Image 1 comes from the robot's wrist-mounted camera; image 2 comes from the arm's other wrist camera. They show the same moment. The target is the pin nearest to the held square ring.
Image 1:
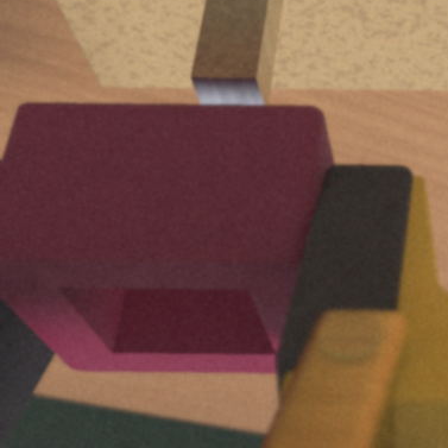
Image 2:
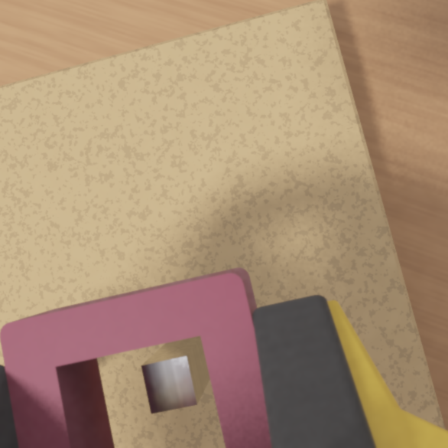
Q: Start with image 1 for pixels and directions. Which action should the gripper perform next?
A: It's lined up and straight, so slide it straight on.
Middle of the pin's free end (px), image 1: (229, 96)
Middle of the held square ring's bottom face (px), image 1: (201, 177)
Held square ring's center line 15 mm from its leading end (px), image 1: (177, 309)
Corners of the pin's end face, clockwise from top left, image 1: (190, 77), (256, 78), (267, 113), (204, 113)
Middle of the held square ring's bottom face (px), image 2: (167, 395)
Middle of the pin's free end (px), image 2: (168, 385)
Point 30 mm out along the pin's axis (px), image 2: (122, 445)
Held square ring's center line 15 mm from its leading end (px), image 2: (145, 426)
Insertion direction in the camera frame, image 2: [0.16, 0.13, 0.98]
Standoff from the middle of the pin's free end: 10.3 mm
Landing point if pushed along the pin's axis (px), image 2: (178, 380)
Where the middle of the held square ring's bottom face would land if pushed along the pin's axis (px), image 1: (215, 97)
